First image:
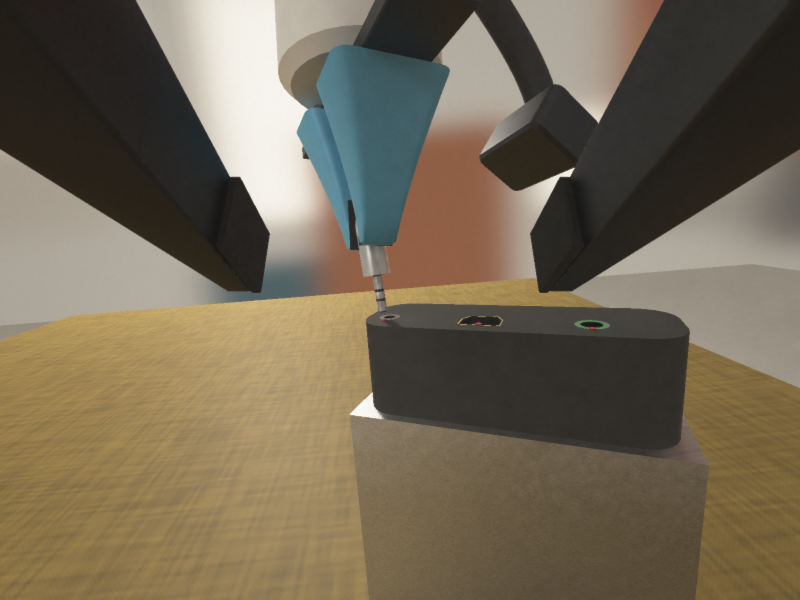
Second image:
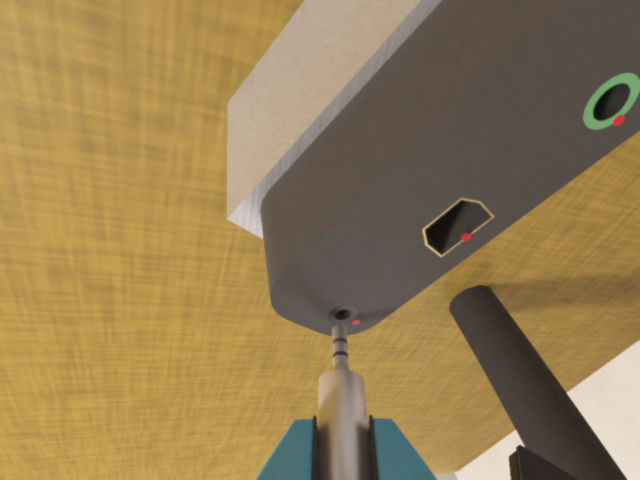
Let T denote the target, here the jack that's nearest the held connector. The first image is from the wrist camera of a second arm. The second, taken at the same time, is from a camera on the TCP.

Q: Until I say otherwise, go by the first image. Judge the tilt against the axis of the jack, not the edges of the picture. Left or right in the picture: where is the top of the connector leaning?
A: Left

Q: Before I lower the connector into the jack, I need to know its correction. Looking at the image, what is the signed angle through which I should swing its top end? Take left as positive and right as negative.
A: -4.7°

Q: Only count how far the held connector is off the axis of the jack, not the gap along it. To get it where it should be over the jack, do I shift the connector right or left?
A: right

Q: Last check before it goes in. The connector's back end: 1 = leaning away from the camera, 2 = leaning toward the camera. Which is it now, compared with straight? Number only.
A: 1
